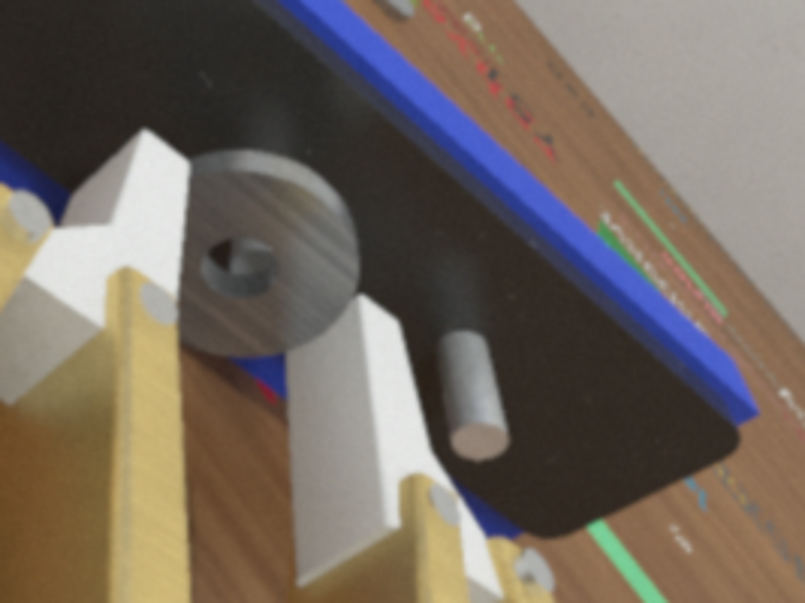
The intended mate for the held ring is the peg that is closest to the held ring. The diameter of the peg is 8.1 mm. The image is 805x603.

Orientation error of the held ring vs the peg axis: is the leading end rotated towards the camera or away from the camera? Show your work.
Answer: Leading end at (241, 245)
10 mm back along its center line: (238, 296)
If it were straight, that would be at (239, 300)
The difference has a component of 3.6 px towards the camera
At about 6.09 px/mm, that's 3.6 / 6.09 = 0.6 mm
Its tail end leans asin(0.6 / 10) = 3° that way, so its leading end points away from the camera
So: Away

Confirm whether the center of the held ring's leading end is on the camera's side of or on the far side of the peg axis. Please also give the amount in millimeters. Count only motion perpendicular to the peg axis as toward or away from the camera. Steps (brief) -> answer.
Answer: Leading end at (241, 245), peg at (260, 271)
Gap along the axis ≈ 2.3 mm
Pushed straight on, it lands at (242, 233)
Its miss has a component of 37.0 px towards the camera
Scale that way ≈ 5.71 px/mm
Offset = 37.0 / 5.71 = 6.5 mm
So: Camera's side, 6.5 mm
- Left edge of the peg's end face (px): (230, 270)
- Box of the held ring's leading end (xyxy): [129, 150, 355, 331]
